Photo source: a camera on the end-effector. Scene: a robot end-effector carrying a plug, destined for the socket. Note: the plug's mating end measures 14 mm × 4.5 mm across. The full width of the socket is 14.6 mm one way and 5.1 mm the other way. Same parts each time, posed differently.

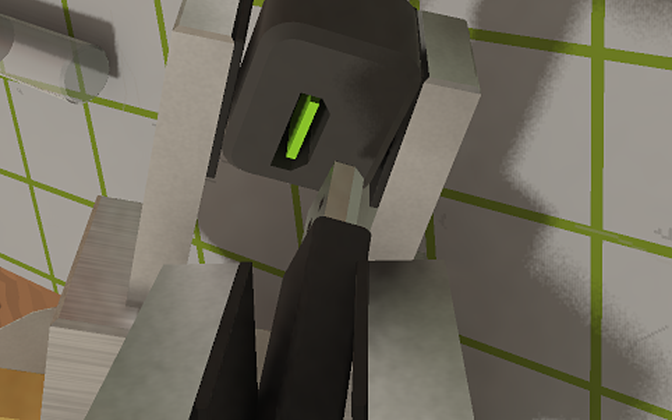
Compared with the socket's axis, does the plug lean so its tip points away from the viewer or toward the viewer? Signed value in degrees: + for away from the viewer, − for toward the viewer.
-14
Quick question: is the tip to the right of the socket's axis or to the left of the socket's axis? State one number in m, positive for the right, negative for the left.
0.0054
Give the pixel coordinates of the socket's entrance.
(302, 134)
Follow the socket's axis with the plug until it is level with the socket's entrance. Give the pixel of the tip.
(339, 135)
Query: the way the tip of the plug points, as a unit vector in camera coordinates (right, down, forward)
[0.14, -0.72, 0.68]

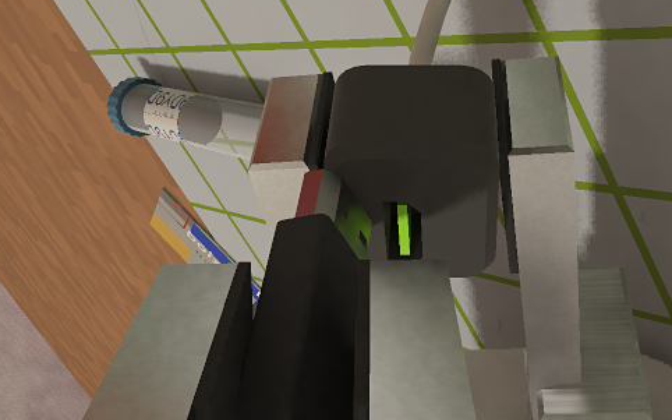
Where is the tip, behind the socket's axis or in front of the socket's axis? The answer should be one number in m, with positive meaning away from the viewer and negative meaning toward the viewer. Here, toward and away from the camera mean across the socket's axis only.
-0.0068
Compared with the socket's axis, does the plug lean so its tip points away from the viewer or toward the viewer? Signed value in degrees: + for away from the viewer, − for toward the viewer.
-1
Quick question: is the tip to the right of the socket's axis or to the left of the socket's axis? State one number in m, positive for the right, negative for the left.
-0.0087
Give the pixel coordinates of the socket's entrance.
(403, 235)
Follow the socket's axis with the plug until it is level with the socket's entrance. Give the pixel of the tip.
(342, 199)
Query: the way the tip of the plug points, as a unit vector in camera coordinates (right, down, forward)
[0.11, -0.63, 0.77]

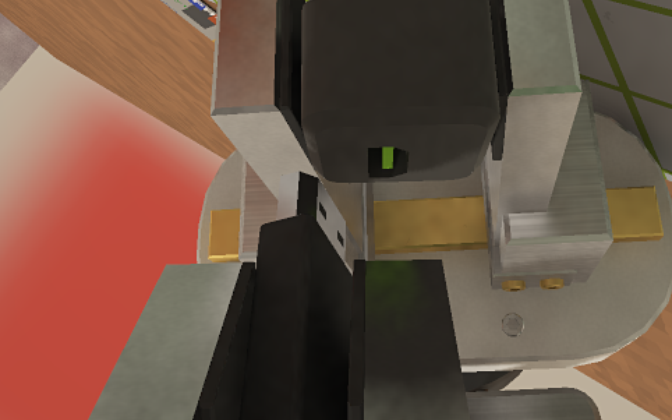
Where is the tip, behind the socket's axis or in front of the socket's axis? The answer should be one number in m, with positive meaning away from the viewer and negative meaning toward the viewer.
0.0080
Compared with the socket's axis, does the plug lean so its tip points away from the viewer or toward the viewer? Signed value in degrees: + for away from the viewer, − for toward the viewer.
27
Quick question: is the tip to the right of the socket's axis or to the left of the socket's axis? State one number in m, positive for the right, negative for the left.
-0.0094
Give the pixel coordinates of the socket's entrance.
(388, 163)
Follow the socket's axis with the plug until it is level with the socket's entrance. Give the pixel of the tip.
(317, 180)
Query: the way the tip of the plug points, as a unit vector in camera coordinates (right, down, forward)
[-0.01, -0.61, 0.79]
